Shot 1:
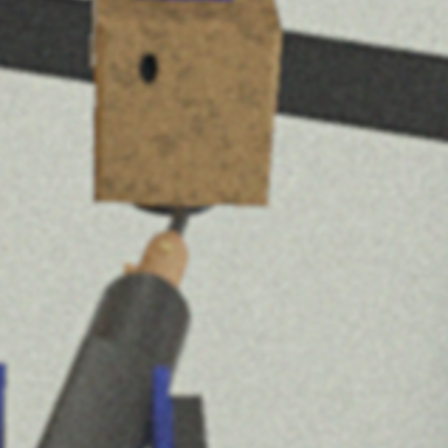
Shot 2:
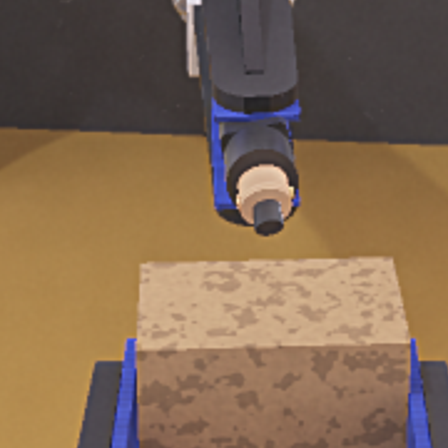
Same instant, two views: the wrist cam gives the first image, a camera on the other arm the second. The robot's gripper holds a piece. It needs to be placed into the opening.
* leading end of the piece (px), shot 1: (180, 218)
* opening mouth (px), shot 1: (148, 68)
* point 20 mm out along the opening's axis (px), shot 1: (154, 140)
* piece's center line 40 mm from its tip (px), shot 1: (101, 431)
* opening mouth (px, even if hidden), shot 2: (329, 386)
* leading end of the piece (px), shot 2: (269, 228)
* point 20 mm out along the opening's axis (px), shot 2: (316, 283)
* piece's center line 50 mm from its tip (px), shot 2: (254, 130)
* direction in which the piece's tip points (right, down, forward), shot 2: [0.05, 0.10, -0.99]
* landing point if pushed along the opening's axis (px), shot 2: (280, 365)
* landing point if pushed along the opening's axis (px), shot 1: (169, 107)

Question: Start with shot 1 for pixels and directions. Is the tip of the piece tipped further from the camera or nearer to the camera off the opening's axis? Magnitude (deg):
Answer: further, 1°

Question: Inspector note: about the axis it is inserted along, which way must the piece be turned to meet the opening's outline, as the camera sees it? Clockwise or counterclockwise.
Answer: counterclockwise

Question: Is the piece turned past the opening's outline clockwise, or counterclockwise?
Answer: clockwise

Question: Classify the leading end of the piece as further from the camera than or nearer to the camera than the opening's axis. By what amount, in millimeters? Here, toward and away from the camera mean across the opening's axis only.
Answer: further, 6 mm

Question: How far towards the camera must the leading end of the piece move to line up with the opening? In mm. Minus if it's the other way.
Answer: 6

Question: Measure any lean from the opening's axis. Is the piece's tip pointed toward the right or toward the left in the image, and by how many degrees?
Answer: Toward the right, 13°

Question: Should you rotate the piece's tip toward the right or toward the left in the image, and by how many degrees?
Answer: Toward the left, 13°

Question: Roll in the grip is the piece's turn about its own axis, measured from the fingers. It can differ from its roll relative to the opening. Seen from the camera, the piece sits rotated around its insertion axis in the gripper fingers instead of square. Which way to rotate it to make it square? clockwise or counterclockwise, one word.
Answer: counterclockwise

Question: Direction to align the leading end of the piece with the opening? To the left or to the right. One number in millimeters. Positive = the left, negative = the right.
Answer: 2

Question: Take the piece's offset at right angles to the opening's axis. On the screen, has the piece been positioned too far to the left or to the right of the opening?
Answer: It has been positioned too far to the right.

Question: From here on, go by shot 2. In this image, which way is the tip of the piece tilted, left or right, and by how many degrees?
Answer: Right, 2 degrees

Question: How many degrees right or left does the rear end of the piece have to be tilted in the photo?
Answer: 2° right.
